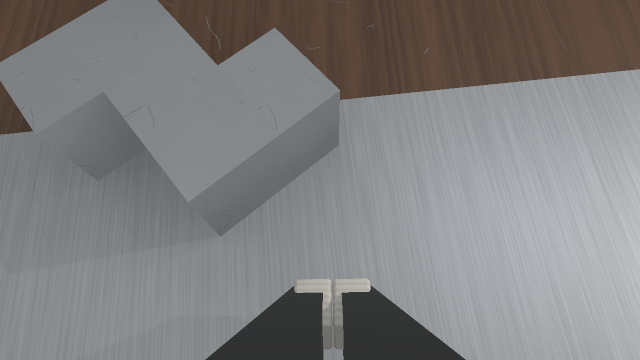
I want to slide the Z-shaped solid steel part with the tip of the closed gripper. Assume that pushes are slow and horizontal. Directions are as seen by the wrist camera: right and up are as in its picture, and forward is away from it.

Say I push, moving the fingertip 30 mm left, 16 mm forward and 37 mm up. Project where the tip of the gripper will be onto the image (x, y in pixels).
[230, 153]

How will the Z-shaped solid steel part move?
It slides along with almost no turn.
